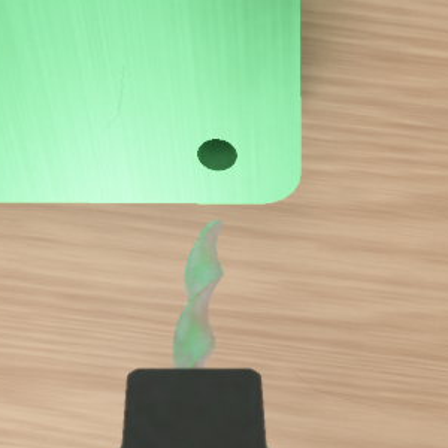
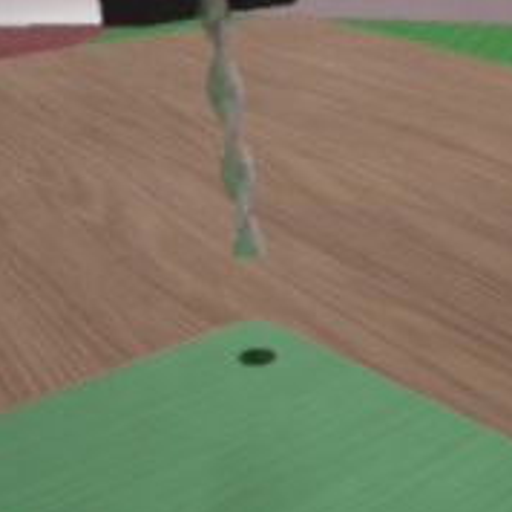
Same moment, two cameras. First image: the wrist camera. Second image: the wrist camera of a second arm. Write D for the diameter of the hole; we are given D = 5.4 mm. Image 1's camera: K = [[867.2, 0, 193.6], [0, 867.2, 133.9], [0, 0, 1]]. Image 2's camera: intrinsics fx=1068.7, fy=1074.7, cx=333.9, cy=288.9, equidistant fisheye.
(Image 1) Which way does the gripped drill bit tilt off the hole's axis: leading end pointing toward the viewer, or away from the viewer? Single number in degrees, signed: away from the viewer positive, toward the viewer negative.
6
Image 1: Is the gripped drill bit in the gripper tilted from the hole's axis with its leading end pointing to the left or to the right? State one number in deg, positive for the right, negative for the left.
1
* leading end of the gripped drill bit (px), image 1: (210, 231)
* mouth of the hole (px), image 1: (217, 155)
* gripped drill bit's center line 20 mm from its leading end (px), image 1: (192, 354)
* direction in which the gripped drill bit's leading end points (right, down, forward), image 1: [0.10, -0.51, 0.85]
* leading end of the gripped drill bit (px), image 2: (249, 254)
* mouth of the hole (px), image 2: (257, 357)
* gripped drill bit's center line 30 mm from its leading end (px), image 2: (215, 28)
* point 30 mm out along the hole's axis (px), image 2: (243, 141)
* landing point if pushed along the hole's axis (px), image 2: (255, 356)
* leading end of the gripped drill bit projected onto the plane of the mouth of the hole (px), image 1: (219, 155)
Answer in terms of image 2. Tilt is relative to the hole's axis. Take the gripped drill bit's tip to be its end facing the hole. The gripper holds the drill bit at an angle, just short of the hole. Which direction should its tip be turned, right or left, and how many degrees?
Left, 5 degrees
